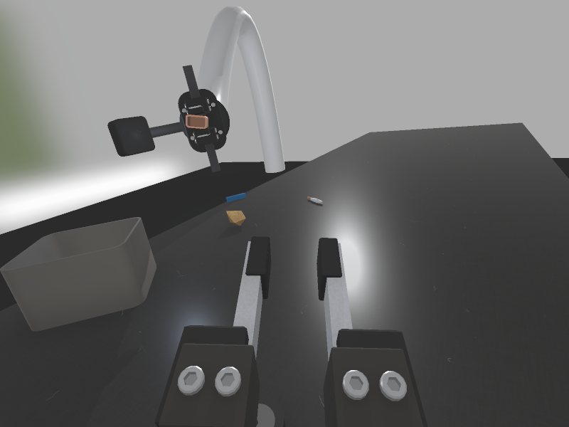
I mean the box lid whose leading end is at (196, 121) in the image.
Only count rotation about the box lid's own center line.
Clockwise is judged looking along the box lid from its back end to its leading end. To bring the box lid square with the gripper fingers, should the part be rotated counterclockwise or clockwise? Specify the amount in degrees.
clockwise, 16°
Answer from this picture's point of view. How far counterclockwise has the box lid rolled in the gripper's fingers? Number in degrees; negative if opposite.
-16
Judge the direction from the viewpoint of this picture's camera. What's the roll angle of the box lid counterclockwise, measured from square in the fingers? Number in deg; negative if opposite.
-16
